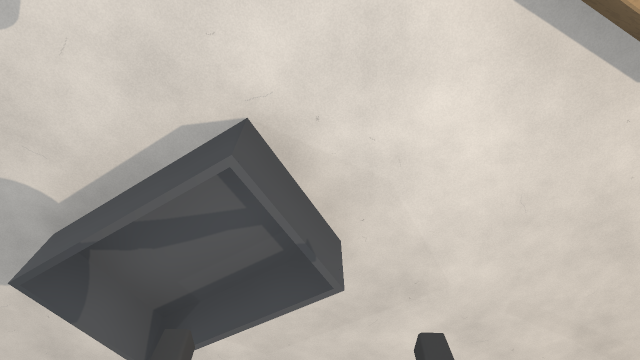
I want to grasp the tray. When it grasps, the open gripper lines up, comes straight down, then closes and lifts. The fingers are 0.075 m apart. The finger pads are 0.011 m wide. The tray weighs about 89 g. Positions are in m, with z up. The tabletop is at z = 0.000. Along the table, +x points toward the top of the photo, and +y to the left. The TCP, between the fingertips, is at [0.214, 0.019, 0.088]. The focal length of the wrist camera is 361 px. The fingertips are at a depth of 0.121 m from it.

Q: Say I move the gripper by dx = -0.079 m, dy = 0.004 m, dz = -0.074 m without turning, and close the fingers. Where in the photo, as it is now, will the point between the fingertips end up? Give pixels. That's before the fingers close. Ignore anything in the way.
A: [304, 308]

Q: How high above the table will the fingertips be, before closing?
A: 0.013 m

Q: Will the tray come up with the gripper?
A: No

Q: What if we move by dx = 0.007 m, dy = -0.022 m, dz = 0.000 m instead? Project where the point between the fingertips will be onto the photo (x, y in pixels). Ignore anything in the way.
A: [371, 327]

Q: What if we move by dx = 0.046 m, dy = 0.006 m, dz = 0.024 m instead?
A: [268, 315]

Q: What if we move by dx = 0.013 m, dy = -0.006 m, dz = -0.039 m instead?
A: [321, 233]
